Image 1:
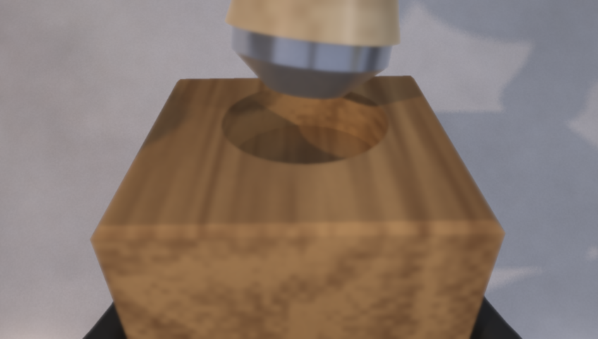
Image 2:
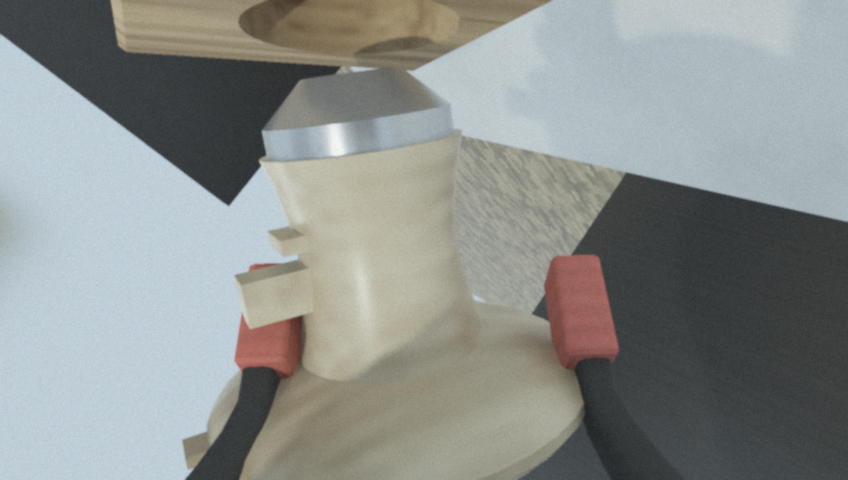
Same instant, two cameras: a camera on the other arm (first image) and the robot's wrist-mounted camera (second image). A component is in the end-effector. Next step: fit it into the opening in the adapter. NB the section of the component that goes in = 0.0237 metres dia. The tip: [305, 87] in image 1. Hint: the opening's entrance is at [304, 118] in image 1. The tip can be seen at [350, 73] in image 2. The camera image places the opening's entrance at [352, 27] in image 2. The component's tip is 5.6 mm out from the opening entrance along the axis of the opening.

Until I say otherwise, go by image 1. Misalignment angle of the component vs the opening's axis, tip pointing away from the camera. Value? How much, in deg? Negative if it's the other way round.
-10

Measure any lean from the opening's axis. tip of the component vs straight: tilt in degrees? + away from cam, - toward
-10°

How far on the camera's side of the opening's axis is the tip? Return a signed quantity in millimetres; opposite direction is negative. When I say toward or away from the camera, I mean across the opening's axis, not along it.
0

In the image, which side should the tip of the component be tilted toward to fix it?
Right

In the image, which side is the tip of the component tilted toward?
Left
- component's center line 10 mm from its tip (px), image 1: [314, 20]
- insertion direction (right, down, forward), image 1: [0.01, 0.83, 0.56]
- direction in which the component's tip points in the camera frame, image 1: [-0.11, 0.91, 0.40]
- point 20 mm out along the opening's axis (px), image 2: [357, 190]
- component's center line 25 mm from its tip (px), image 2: [380, 265]
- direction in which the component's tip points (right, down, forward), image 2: [-0.13, -0.96, -0.25]
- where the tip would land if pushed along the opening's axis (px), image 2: [349, 27]
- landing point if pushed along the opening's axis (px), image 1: [305, 119]

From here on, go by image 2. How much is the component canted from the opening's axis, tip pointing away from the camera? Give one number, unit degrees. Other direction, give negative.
-10

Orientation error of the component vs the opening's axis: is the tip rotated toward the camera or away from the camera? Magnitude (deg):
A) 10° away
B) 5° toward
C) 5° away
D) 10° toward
D
